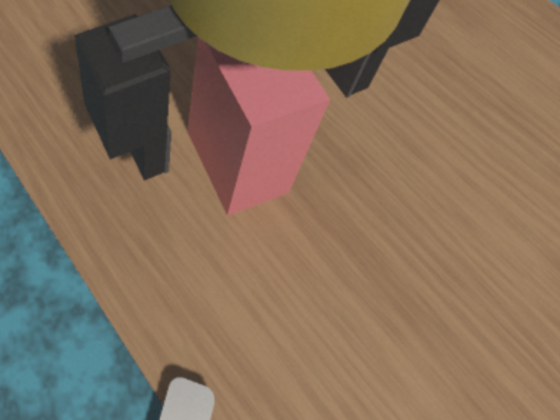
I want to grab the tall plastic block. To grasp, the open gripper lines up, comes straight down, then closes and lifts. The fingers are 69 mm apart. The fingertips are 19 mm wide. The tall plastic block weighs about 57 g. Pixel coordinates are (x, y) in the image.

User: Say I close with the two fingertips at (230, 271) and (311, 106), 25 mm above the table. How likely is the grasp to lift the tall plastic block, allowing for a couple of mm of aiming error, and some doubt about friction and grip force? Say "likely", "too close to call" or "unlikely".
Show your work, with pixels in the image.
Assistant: Way in: clear.
The fingers overlap it by 41 mm from their tips.
They meet a corner or a slope.
That's too steep for friction to hold.
Answer: unlikely
